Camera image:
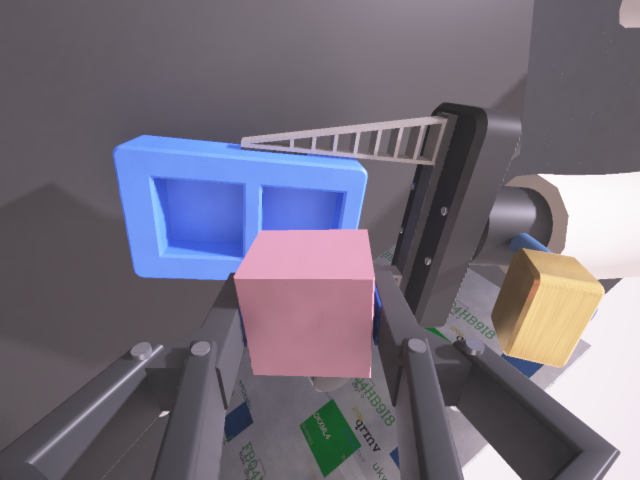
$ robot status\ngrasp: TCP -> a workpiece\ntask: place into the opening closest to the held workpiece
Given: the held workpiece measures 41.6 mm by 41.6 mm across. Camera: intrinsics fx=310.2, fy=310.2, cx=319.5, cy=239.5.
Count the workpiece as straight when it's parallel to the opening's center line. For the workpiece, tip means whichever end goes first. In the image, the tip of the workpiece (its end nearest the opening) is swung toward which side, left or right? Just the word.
right
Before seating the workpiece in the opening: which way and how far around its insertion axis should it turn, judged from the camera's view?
clockwise 9°
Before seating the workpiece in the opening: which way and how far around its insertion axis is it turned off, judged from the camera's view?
counterclockwise 9°
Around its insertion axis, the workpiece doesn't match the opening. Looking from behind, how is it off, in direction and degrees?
Counter-clockwise by 9°
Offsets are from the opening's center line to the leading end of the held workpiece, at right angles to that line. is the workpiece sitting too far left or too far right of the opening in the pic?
too far right
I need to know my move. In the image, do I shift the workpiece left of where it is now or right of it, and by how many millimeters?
Left of it, 3.8 mm
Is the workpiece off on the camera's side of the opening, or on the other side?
the camera's side
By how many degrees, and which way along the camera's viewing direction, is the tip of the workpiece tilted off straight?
2° away from the camera
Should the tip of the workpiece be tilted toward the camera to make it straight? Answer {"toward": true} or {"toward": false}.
{"toward": true}
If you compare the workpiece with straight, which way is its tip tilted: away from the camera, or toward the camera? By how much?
Away from the camera, 2 degrees
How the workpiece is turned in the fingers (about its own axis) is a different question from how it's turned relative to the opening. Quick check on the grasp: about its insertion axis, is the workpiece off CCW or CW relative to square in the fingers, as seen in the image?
CCW
